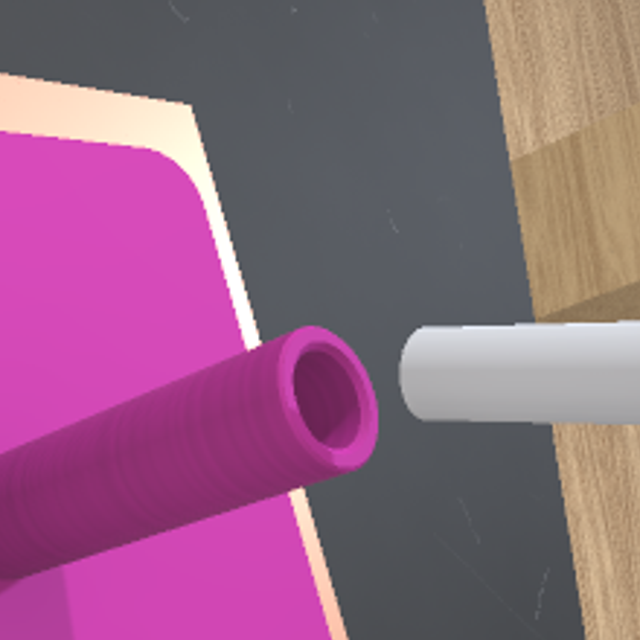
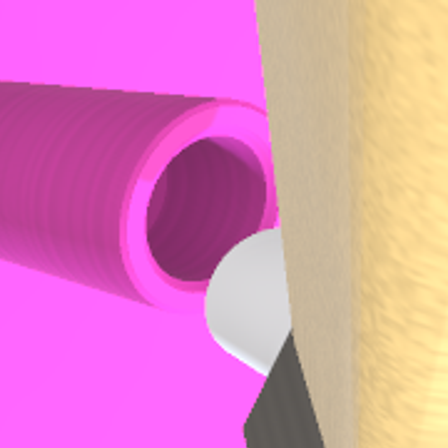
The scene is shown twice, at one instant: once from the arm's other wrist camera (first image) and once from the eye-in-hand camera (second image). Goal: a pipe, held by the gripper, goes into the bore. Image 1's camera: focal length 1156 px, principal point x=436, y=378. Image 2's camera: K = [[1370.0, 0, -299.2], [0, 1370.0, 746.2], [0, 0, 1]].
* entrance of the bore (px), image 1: x=333, y=397
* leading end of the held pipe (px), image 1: x=425, y=373
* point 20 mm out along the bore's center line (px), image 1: x=498, y=336
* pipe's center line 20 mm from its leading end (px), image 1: x=609, y=373
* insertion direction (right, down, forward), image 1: [-0.81, 0.29, 0.51]
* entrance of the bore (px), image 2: x=212, y=211
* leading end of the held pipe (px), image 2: x=270, y=295
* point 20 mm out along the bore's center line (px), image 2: x=402, y=248
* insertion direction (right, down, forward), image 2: [-0.29, -0.45, 0.84]
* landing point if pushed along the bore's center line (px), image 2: x=200, y=277
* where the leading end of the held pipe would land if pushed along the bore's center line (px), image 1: x=361, y=397
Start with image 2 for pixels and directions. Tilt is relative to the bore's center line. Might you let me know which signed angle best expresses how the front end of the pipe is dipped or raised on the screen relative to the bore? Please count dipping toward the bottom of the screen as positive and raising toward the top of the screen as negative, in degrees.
-4°
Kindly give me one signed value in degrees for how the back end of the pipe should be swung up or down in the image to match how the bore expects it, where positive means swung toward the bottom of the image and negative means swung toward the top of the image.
-4°
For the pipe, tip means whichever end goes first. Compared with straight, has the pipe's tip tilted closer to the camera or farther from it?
Farther from the camera.
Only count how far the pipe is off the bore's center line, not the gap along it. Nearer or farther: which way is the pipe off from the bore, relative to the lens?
Farther
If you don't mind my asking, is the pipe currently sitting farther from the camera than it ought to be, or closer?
farther
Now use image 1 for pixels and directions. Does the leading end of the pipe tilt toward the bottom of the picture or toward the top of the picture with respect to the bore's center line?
up
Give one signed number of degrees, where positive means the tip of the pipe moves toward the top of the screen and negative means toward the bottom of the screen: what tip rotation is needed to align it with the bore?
-17
